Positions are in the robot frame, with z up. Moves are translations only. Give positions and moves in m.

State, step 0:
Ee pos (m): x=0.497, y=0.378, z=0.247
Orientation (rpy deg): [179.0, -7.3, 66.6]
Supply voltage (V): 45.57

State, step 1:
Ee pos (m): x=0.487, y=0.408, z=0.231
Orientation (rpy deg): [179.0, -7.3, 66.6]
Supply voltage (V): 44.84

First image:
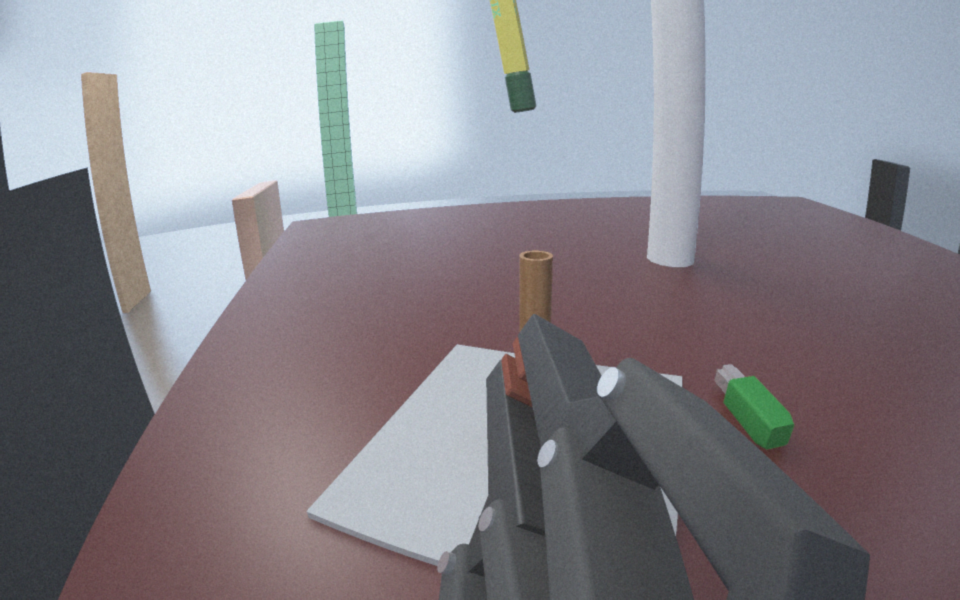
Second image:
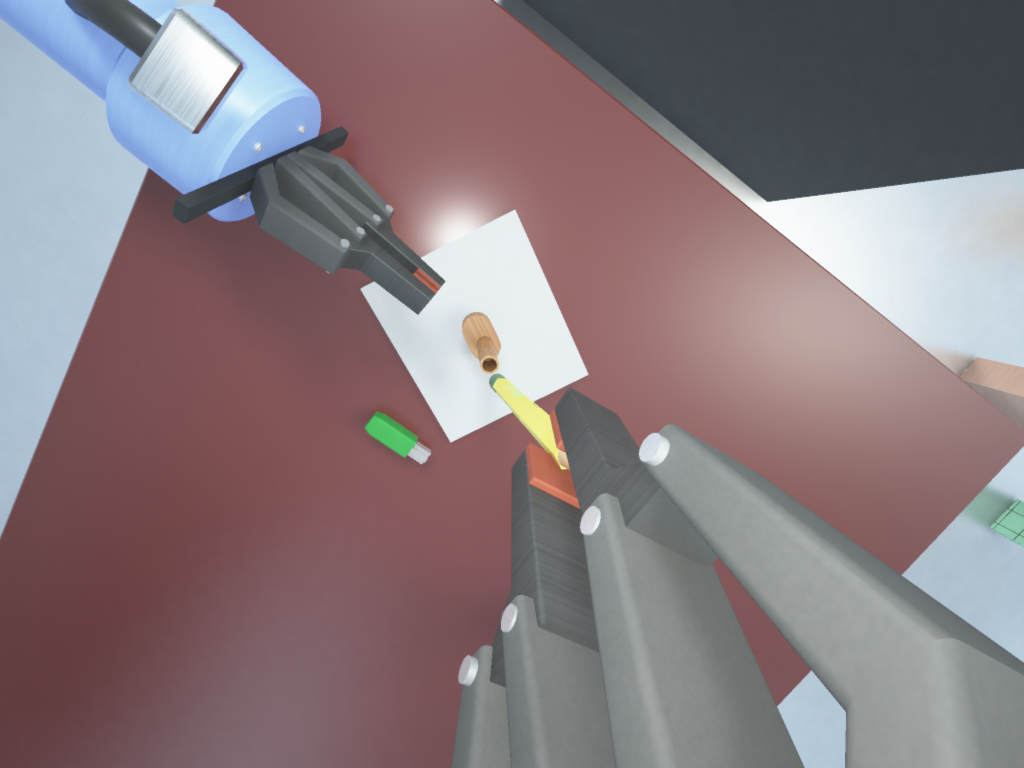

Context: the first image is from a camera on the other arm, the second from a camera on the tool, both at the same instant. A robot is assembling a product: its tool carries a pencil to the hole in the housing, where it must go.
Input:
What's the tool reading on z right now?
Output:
0.231 m

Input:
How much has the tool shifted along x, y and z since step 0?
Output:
x=-0.010, y=0.030, z=-0.016

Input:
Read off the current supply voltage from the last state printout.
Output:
44.84 V
